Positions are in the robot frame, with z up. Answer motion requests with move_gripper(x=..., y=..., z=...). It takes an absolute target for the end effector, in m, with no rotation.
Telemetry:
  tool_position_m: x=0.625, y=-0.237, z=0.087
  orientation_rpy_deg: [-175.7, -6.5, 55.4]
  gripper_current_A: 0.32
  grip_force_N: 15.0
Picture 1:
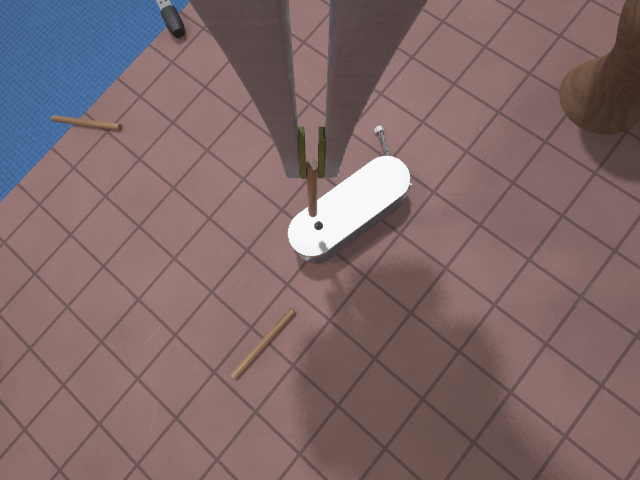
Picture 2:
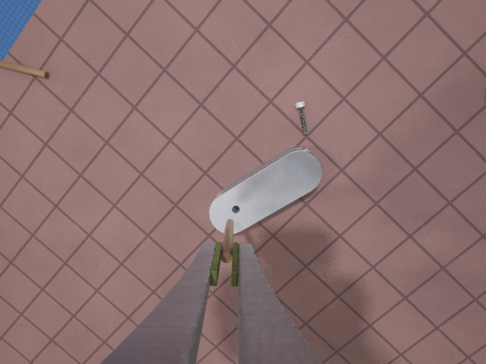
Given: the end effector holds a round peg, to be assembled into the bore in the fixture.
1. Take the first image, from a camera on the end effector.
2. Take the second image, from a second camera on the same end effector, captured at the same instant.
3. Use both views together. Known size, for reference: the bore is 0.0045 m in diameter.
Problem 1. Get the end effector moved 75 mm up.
move_gripper(x=0.625, y=-0.237, z=0.162)
